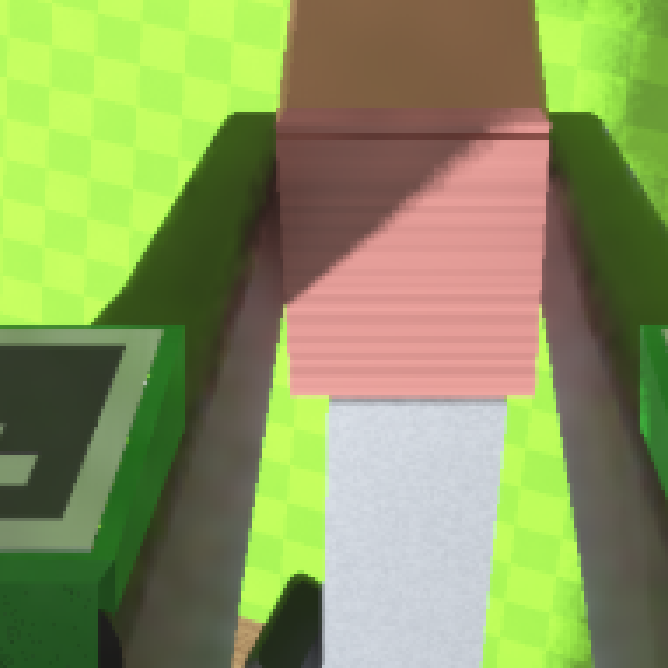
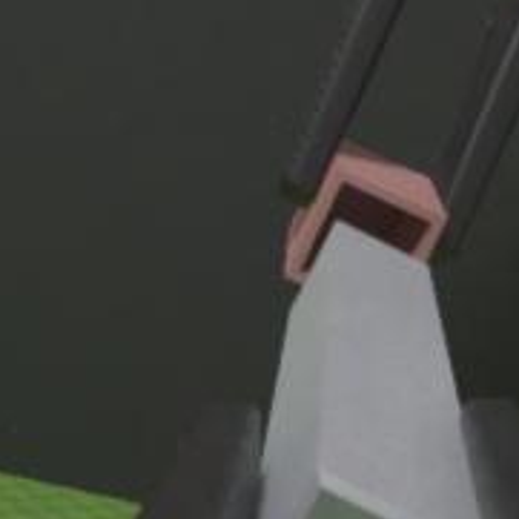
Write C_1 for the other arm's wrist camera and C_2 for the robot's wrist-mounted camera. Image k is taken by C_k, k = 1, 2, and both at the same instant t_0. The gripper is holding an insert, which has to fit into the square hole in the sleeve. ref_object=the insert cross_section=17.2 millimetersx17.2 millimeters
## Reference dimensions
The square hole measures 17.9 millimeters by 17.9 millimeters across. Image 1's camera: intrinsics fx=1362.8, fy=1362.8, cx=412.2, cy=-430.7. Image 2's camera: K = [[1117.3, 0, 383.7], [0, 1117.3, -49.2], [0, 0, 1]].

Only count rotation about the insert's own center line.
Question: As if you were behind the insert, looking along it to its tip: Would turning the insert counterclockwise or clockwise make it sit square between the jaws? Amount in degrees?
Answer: counterclockwise, 27°

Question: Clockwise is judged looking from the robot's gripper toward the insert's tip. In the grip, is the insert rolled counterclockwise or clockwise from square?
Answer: clockwise

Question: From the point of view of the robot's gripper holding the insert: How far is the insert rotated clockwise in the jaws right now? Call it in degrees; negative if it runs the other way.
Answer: +27

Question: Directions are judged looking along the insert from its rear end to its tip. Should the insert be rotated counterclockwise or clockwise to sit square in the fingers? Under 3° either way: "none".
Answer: counterclockwise
